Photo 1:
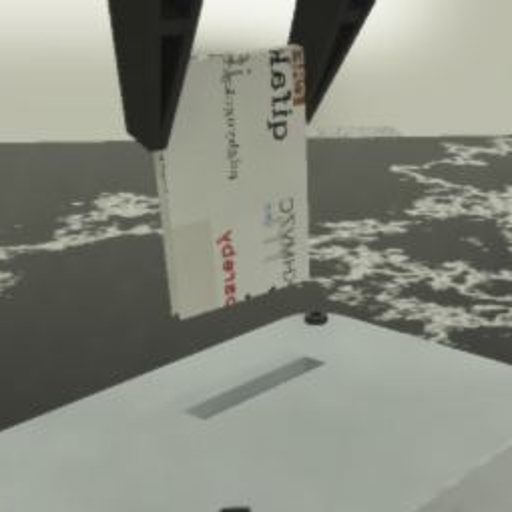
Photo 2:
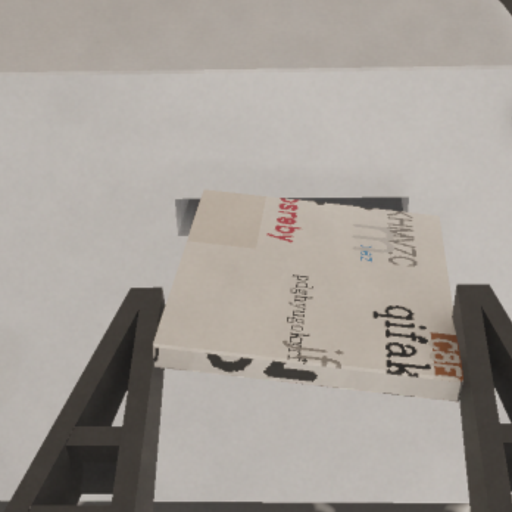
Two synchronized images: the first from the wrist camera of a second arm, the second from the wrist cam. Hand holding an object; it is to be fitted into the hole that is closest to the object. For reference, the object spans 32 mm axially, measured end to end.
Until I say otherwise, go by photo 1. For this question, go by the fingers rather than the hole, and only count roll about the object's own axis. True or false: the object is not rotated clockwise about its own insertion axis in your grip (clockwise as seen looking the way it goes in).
False
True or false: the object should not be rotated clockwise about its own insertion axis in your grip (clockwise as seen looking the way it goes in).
True
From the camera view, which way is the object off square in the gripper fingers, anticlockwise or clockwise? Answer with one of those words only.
clockwise
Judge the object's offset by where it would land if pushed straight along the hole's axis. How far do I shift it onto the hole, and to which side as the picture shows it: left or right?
1.0 mm to the right
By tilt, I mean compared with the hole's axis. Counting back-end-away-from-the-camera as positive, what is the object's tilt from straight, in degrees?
-3.0 degrees
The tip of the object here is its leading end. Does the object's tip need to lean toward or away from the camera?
It needs to lean toward the camera.
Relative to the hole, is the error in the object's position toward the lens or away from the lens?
Away from the lens
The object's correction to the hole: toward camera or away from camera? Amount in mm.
Toward camera, 5.8 mm.
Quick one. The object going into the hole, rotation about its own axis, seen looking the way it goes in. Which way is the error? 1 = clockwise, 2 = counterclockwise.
1
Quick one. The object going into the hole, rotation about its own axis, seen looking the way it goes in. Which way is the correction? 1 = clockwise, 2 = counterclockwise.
2
